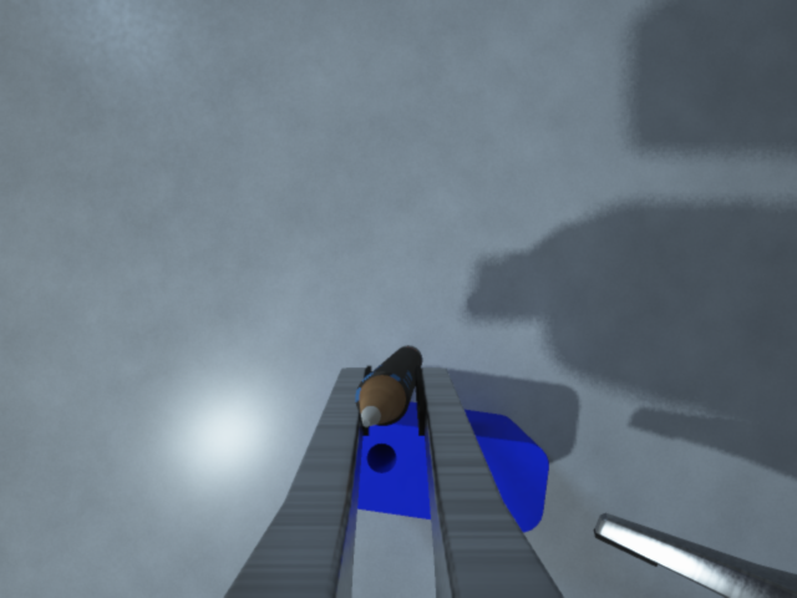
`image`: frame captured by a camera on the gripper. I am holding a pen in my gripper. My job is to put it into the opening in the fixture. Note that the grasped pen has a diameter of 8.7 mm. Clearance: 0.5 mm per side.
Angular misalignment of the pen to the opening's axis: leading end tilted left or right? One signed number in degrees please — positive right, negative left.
+4

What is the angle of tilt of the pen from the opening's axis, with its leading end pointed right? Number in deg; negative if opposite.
+4

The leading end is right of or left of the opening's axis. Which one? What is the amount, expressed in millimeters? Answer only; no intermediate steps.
right, 8.6 mm

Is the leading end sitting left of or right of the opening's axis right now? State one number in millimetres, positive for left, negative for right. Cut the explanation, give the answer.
-8.6

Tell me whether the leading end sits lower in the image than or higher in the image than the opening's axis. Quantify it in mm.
higher, 32.9 mm

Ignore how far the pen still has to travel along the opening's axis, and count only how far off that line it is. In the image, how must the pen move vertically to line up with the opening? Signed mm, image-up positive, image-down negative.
-32.9 mm
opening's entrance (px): (381, 458)
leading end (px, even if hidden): (408, 359)
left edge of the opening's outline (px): (366, 458)
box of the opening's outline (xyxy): [366, 443, 396, 473]
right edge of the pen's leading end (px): (419, 359)
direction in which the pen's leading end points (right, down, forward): [0.08, 0.03, 1.00]
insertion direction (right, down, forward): [0.02, 0.03, 1.00]
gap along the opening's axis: 11.4 mm
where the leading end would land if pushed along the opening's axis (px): (408, 356)
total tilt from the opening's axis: 4°
